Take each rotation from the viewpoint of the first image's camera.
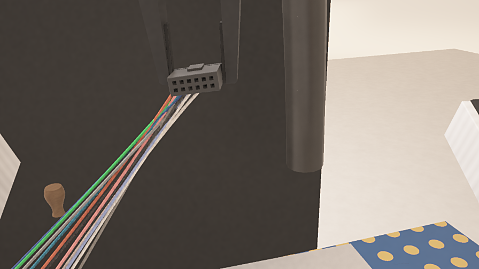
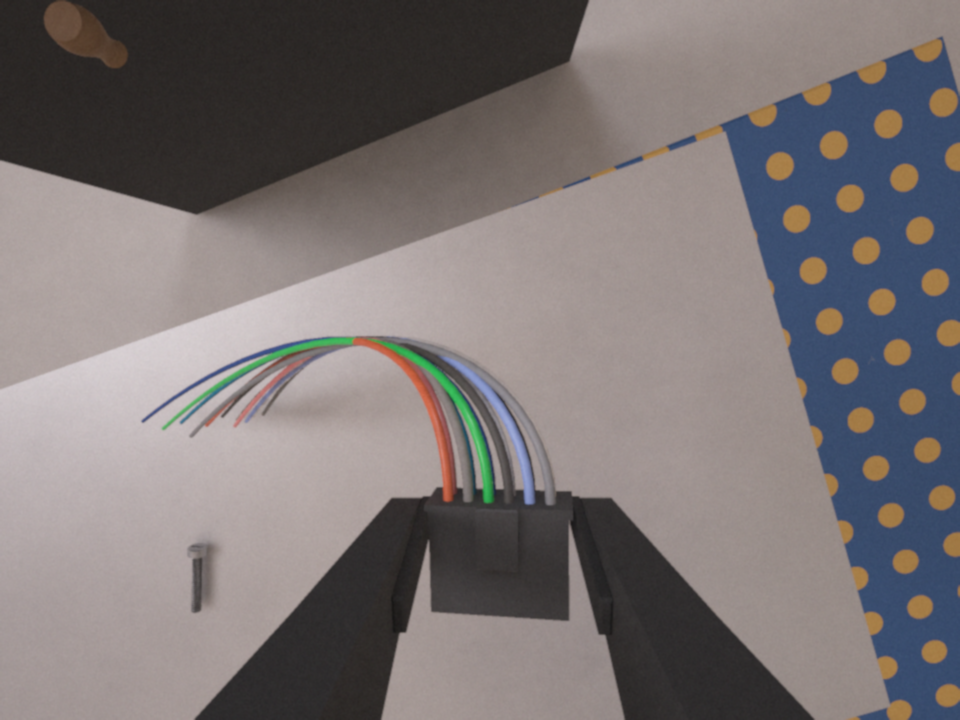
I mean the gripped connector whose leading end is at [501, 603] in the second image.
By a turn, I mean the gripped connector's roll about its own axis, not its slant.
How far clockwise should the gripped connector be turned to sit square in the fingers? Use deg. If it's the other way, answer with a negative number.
6
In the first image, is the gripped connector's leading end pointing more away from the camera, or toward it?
Toward
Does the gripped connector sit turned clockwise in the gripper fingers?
No
